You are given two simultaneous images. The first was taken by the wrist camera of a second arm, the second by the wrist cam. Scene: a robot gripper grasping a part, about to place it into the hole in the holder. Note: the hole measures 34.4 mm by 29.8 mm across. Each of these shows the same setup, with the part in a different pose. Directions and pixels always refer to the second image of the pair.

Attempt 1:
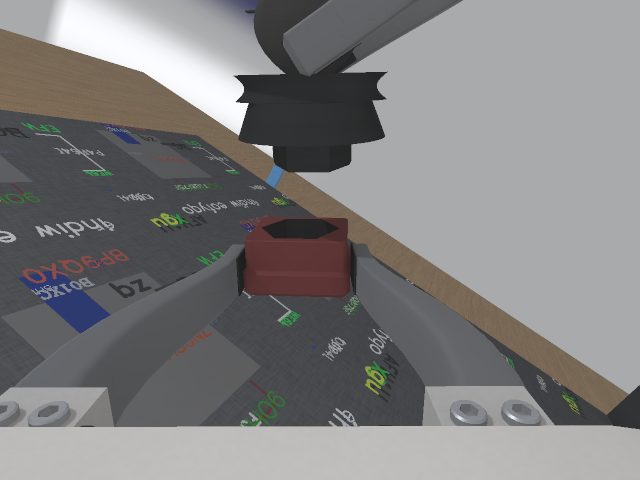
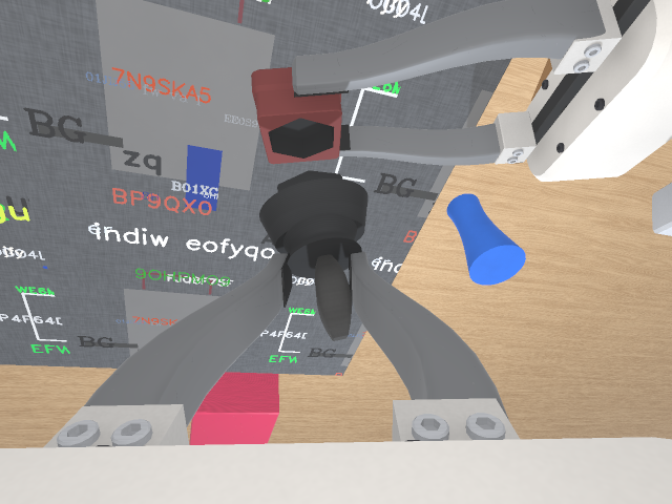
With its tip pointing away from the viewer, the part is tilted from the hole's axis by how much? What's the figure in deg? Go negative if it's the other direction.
-0.2
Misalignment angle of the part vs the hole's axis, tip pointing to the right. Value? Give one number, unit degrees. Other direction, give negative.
-5.2
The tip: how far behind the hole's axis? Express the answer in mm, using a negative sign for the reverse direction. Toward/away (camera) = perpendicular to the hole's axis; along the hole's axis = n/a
-5.8
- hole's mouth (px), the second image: (302, 140)

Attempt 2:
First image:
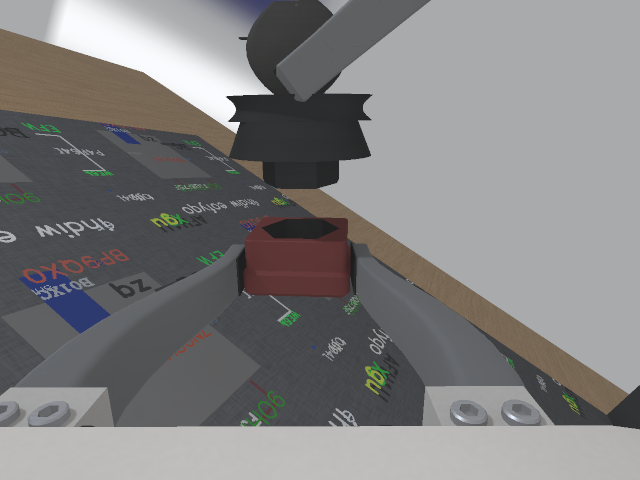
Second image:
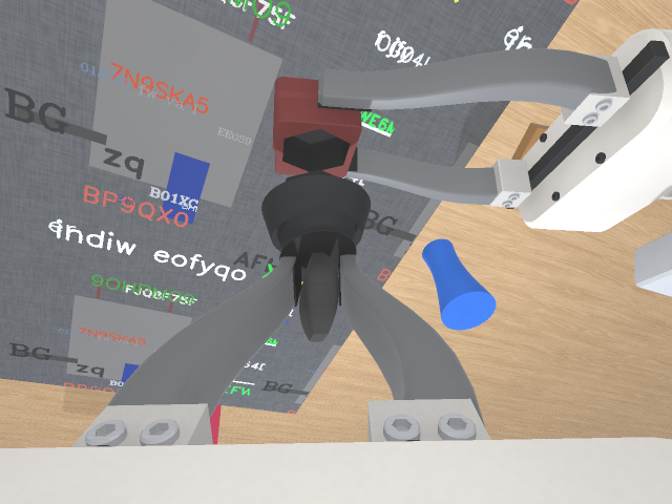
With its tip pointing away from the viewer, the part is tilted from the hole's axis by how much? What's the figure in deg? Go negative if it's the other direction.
0.0
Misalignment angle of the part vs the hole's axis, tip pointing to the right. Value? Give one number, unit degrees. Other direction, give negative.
0.0
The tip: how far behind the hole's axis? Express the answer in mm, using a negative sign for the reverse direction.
-0.8
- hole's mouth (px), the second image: (315, 152)

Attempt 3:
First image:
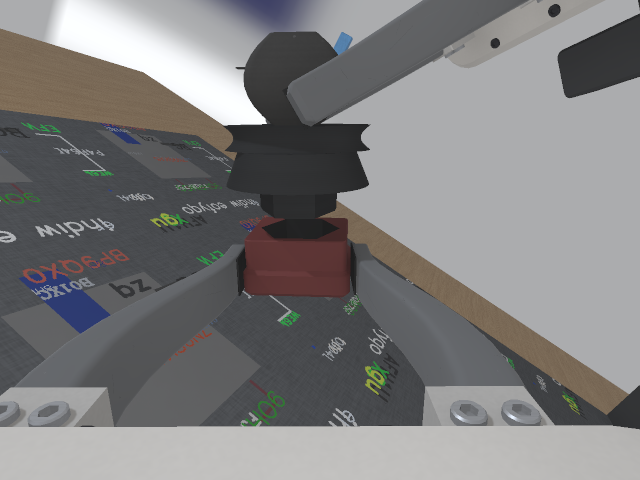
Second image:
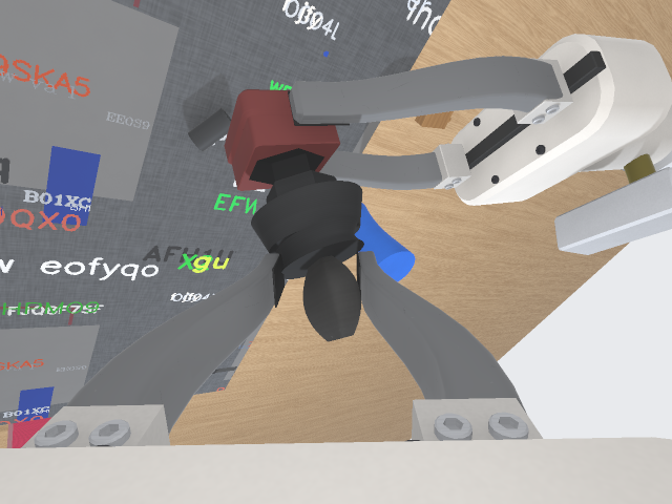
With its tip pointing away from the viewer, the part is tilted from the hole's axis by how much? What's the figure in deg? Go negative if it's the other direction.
0.1
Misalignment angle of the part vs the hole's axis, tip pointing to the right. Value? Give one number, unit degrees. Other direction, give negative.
-0.3
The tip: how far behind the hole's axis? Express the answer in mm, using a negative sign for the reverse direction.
1.5
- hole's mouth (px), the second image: (286, 168)

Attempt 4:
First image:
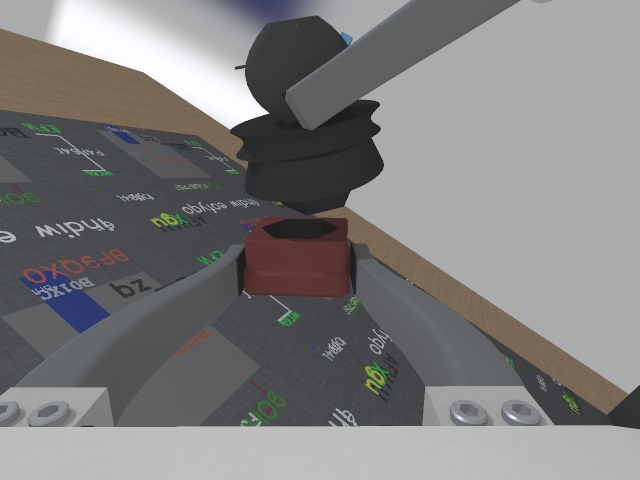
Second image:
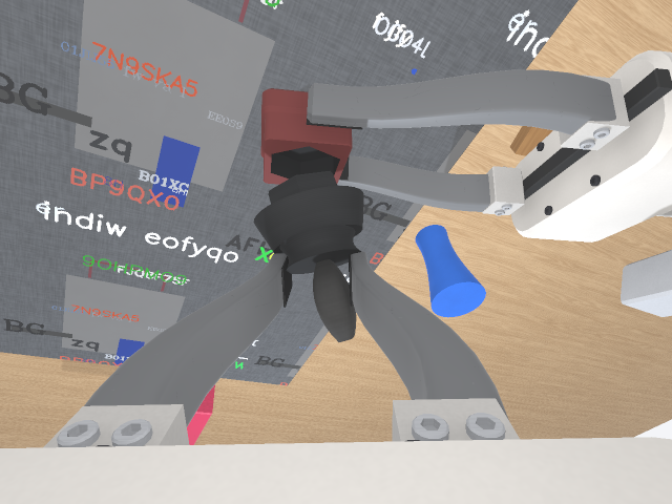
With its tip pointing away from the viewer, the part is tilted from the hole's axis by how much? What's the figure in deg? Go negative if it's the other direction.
-7.0
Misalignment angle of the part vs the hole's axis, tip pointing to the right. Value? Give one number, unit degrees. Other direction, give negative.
-15.8
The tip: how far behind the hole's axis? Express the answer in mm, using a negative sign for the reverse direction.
-7.8
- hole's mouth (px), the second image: (304, 166)

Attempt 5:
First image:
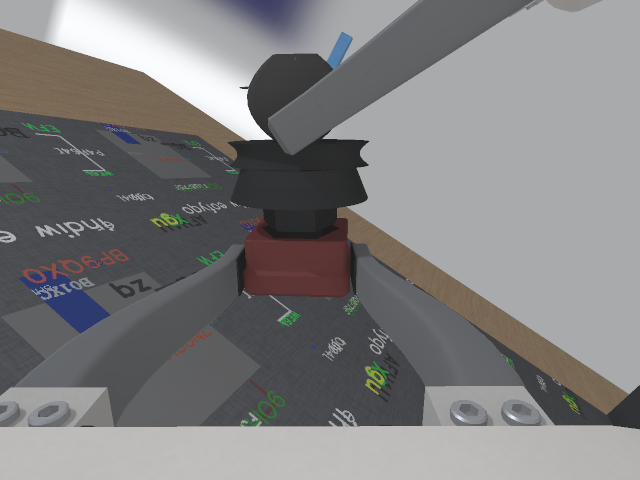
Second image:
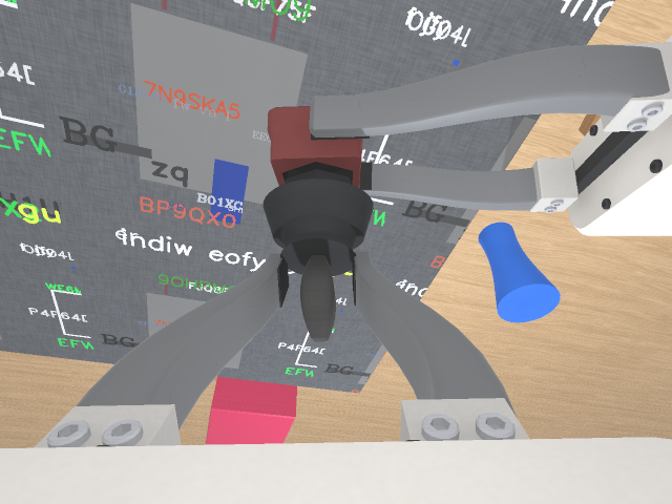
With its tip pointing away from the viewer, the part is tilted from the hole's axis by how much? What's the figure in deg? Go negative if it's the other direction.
0.0
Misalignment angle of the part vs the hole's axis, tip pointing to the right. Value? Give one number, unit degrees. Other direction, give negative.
0.0
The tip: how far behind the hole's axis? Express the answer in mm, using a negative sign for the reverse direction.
0.0
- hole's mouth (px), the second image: (318, 181)
